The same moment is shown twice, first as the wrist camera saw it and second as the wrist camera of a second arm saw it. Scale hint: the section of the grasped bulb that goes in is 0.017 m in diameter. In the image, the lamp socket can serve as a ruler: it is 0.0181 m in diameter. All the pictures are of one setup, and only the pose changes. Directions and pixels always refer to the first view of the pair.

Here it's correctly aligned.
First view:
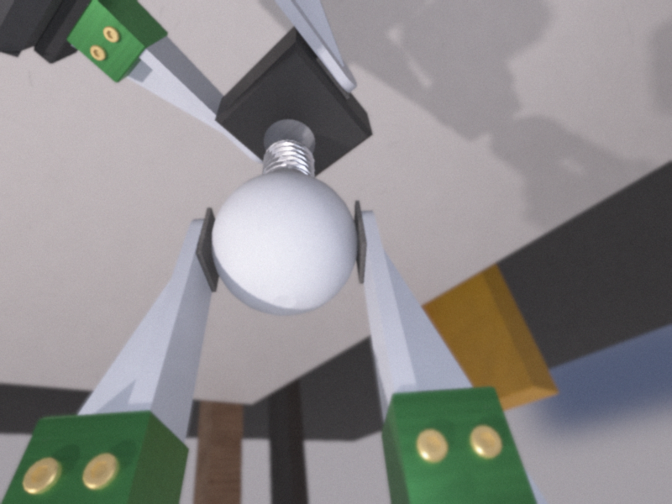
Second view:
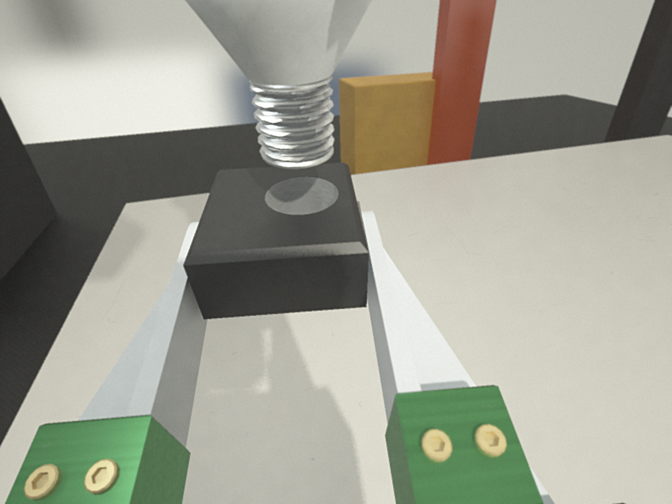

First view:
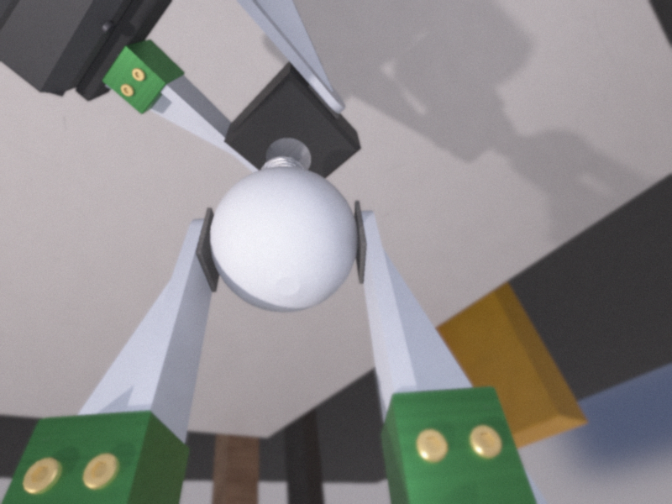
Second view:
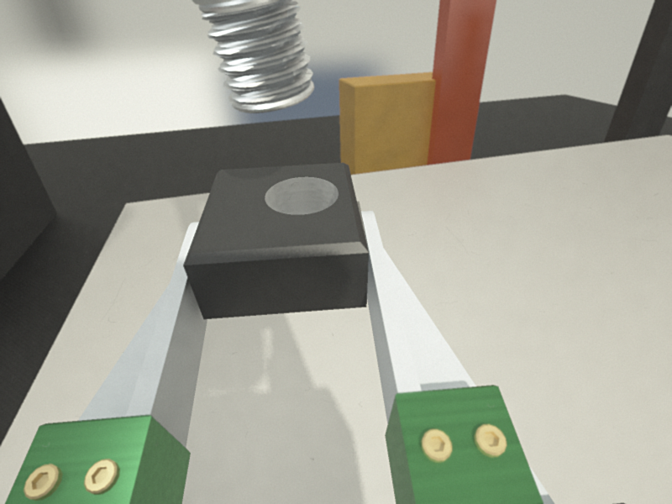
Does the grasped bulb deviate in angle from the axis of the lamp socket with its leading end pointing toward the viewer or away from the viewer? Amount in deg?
7.0° away
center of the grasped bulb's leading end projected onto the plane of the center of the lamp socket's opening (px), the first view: [286, 145]
